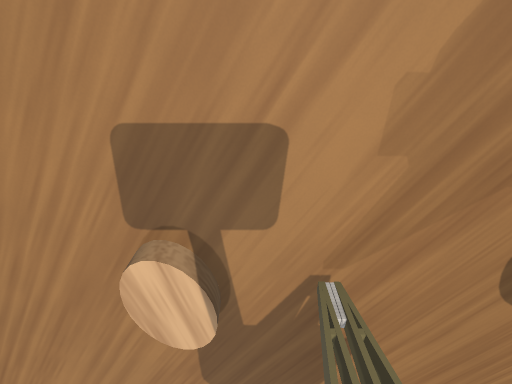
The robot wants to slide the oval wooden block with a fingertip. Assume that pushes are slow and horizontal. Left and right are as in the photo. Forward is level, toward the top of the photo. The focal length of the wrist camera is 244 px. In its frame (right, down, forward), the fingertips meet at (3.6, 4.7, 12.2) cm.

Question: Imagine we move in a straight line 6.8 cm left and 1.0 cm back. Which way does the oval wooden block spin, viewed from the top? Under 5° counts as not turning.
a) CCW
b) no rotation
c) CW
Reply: b
